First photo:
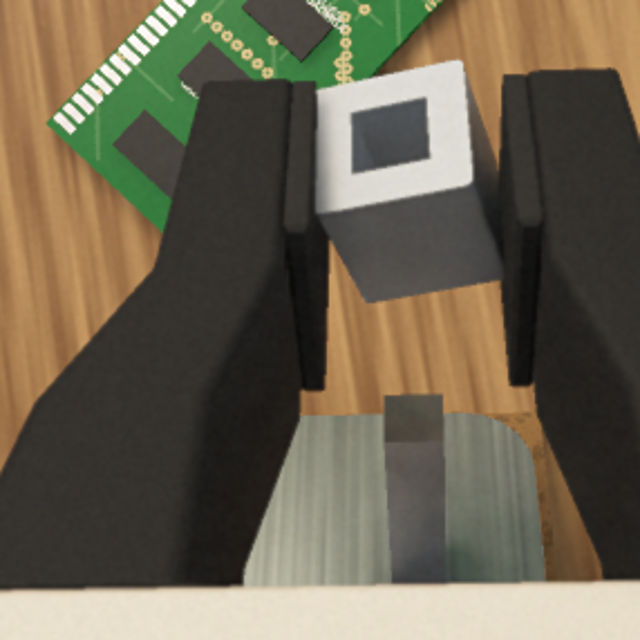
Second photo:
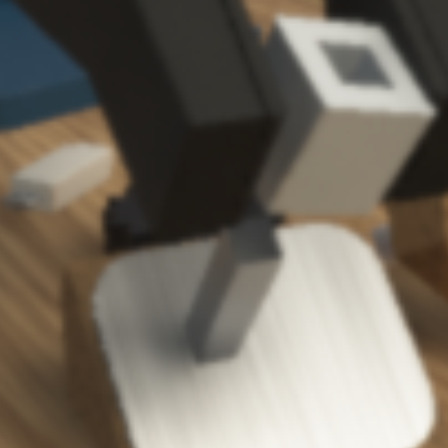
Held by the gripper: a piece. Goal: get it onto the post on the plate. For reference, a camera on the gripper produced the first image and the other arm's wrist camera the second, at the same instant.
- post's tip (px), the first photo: (413, 417)
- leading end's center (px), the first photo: (432, 232)
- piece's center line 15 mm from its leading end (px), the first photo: (394, 145)
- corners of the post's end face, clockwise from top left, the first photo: (383, 395), (442, 393), (444, 441), (383, 442)
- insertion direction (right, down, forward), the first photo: [0.05, 0.70, 0.71]
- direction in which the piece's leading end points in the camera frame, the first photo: [0.29, 0.54, 0.79]
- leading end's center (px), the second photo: (295, 169)
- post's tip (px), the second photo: (254, 240)
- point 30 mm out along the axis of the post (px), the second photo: (313, 108)
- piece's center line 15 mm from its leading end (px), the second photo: (349, 75)
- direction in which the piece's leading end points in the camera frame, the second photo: [-0.41, 0.67, 0.62]
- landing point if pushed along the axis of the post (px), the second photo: (248, 273)
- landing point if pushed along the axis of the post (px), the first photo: (434, 384)
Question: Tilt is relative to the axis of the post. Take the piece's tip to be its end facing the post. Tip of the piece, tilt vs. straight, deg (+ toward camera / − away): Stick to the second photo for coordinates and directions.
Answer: 17°
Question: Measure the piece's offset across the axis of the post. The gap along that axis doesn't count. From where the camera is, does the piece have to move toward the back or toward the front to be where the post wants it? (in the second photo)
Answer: back
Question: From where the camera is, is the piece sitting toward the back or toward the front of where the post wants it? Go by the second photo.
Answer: front
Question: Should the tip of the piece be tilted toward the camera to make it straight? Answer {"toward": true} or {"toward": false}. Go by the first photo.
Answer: {"toward": true}
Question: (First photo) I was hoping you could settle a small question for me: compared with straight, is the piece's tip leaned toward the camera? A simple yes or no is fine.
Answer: No
